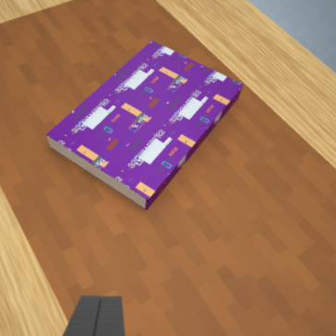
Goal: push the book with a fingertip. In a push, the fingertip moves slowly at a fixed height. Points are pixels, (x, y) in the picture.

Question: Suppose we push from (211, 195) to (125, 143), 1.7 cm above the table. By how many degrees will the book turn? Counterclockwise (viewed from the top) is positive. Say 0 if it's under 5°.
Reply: -26
